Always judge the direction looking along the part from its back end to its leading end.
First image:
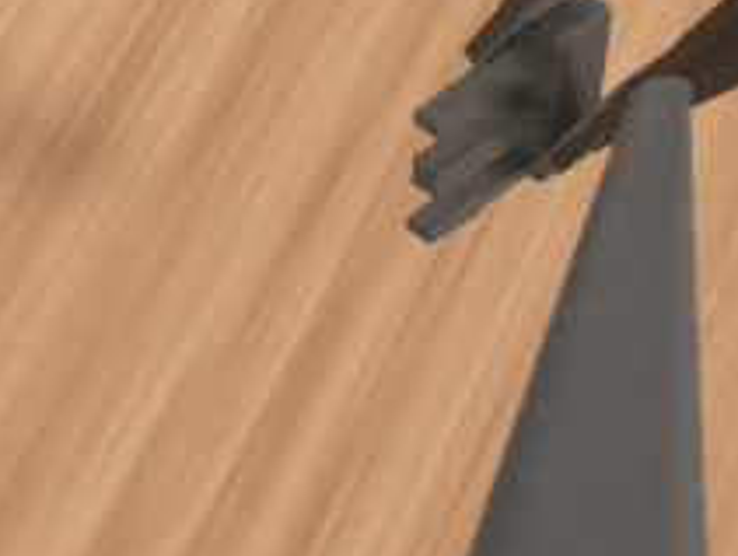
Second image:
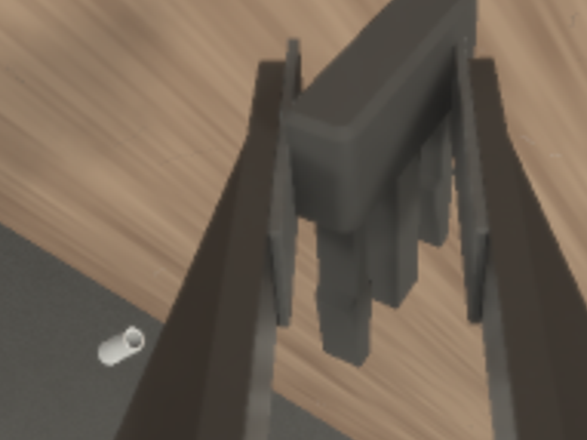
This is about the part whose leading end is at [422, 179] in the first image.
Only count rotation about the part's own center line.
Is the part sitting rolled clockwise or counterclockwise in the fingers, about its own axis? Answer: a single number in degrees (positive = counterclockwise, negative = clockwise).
-29
